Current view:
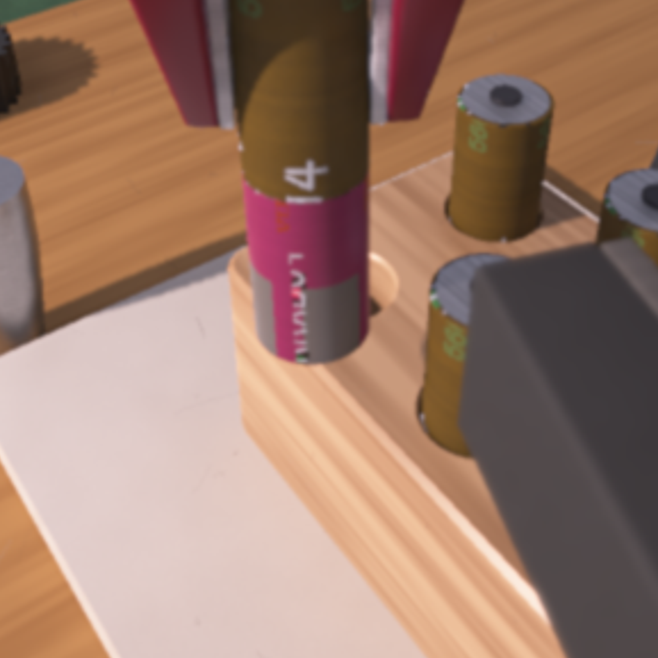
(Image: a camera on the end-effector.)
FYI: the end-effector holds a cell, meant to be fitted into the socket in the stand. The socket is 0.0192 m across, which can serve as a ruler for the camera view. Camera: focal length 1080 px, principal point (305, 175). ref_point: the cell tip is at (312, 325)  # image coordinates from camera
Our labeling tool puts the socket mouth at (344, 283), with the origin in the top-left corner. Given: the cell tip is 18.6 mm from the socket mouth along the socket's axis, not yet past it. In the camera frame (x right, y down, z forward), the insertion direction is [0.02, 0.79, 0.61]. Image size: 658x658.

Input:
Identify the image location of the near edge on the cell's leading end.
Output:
(312, 366)

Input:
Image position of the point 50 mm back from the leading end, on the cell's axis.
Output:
(300, 45)

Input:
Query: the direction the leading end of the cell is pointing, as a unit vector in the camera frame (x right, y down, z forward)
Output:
[0.04, 0.82, 0.57]

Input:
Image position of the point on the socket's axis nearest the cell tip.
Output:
(344, 208)

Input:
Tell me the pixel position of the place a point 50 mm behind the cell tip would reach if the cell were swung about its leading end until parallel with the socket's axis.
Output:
(305, 55)

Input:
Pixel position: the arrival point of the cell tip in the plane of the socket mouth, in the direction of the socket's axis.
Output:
(314, 403)

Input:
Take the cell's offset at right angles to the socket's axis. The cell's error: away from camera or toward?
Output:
Toward the camera.

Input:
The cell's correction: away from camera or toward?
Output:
Away from the camera.

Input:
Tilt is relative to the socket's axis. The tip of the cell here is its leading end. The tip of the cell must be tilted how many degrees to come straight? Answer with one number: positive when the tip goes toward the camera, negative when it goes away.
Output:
-3°

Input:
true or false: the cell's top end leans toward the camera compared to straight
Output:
false

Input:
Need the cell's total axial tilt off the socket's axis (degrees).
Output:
3 degrees
